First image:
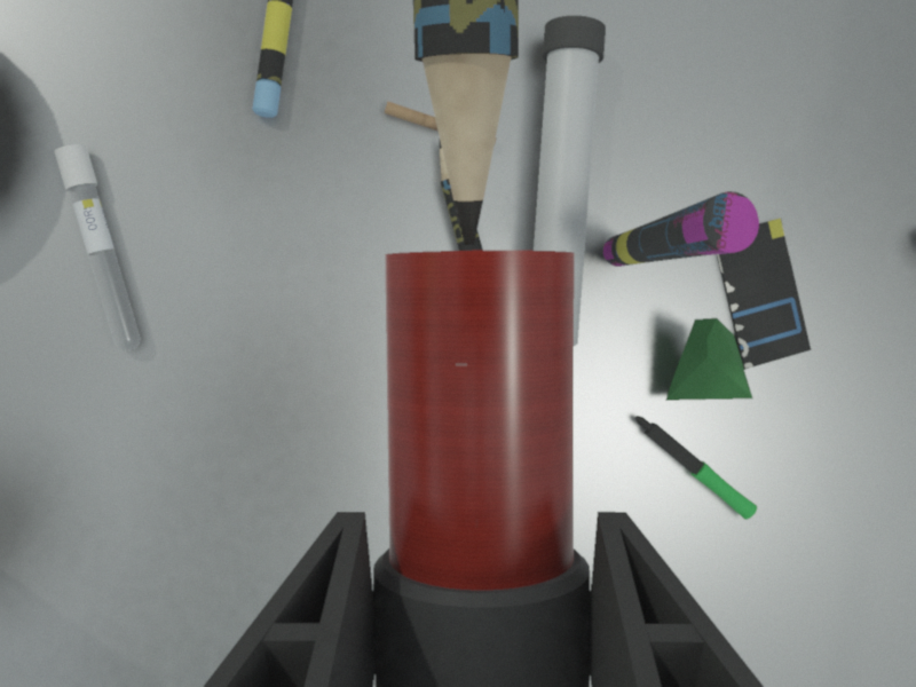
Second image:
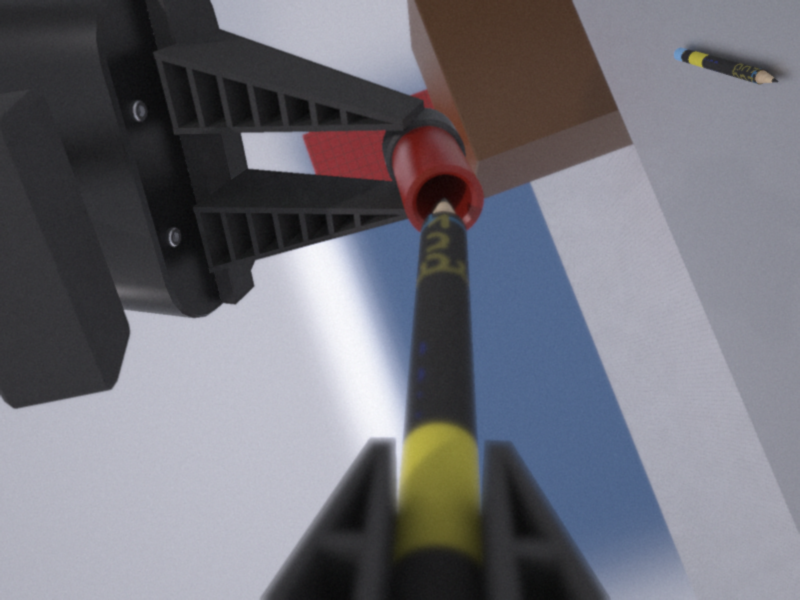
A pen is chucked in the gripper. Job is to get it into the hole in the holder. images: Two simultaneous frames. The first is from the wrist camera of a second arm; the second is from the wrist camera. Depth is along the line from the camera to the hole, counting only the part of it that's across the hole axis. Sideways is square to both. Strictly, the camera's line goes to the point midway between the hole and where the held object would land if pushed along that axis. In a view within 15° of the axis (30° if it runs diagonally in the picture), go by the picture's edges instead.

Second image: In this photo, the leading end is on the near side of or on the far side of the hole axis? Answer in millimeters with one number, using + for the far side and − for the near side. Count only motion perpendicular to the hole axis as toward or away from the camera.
-0.9
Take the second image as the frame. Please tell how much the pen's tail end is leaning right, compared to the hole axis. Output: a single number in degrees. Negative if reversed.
-9.0
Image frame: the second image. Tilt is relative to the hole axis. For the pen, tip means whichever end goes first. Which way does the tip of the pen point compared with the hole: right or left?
Right
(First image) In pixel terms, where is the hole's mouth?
(479, 254)
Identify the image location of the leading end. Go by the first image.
(469, 244)
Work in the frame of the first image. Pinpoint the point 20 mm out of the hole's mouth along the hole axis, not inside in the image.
(477, 26)
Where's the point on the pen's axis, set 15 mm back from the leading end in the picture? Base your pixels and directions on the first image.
(466, 68)
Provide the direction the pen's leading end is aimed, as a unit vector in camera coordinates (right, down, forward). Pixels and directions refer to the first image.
[0.02, 0.97, 0.24]
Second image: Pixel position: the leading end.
(444, 200)
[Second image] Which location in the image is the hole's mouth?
(444, 202)
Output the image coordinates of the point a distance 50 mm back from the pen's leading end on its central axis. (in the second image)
(442, 328)
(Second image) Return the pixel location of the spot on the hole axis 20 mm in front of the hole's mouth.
(461, 242)
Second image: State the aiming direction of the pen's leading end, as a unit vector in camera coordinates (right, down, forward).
[0.06, -0.50, 0.86]
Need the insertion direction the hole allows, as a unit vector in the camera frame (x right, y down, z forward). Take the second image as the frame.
[-0.11, -0.49, 0.86]
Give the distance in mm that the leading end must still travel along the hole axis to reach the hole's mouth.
0.9 mm
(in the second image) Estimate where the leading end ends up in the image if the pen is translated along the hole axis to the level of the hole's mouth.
(443, 199)
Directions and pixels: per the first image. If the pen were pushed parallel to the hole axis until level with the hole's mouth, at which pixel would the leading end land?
(469, 254)
